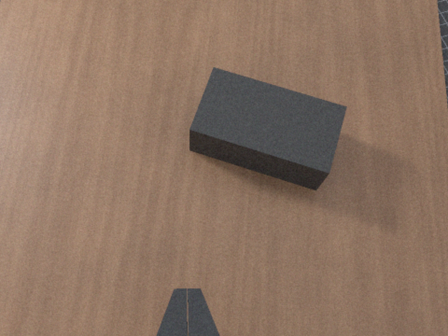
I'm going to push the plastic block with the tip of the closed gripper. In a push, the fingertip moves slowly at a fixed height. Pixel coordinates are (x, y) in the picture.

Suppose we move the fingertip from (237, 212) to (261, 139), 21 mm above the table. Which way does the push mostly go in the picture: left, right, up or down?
up

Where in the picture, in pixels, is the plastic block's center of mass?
(265, 129)

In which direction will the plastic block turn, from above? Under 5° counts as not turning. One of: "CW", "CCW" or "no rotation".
no rotation
